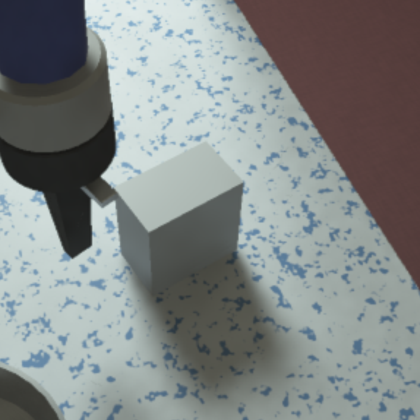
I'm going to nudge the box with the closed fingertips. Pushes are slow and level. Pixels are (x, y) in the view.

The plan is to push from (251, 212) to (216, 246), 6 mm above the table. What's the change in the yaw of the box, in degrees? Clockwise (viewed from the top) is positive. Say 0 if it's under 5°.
11
